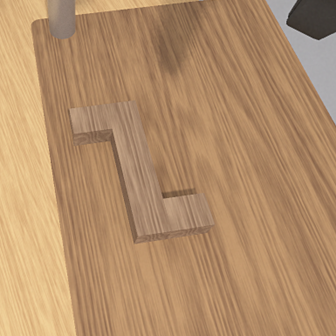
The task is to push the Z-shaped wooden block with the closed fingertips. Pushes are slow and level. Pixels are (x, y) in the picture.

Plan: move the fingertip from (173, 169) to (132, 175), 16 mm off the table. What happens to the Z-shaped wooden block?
It slides, and turns clockwise by about 15° (seen from above).
